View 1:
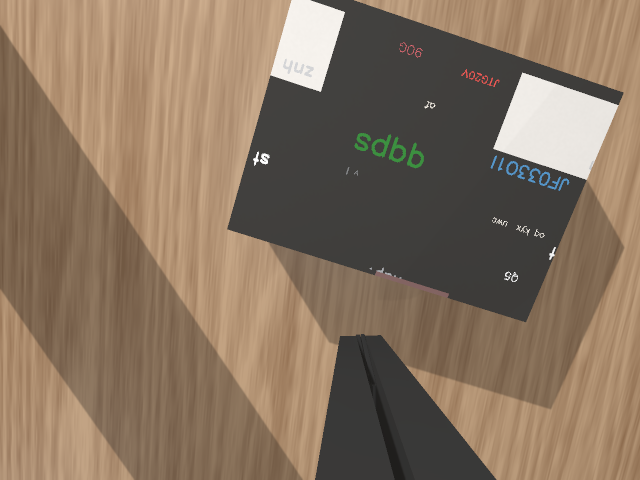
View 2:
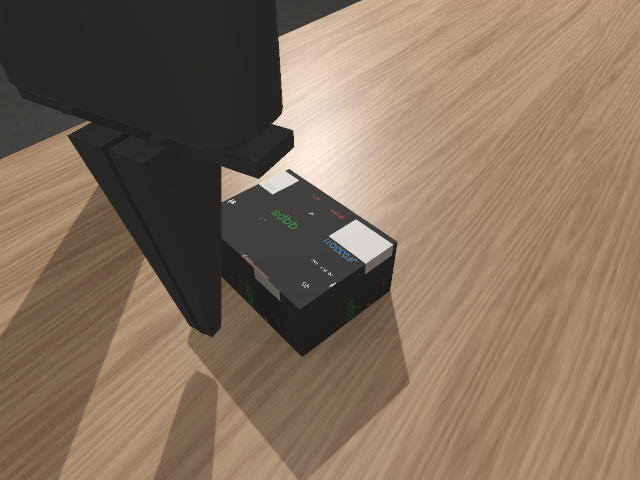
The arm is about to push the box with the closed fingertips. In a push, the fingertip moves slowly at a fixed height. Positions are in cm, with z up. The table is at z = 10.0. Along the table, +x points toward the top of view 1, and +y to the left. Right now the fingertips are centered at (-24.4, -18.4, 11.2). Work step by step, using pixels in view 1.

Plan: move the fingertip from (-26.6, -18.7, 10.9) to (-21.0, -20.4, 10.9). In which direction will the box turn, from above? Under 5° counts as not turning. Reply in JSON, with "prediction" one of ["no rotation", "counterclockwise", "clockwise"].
Center of mass: (405, 162)
Path: (365, 403) to (428, 232)
Looking along the push, its line passes 1.5 cm right of the center of mass.
Pushing on the right turns it counterclockwise.
Answer: {"prediction": "counterclockwise"}
